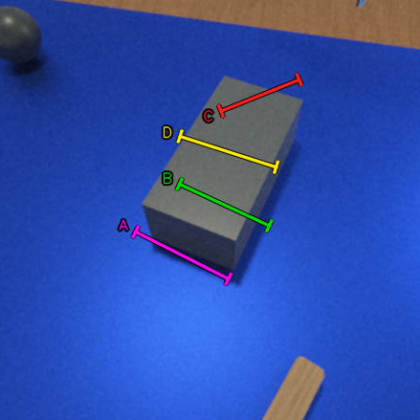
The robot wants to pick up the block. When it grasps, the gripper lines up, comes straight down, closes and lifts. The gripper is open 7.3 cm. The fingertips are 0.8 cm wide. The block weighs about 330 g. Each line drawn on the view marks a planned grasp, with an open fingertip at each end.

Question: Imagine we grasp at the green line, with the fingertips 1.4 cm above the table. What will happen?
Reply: A finger hits the block on the way in.
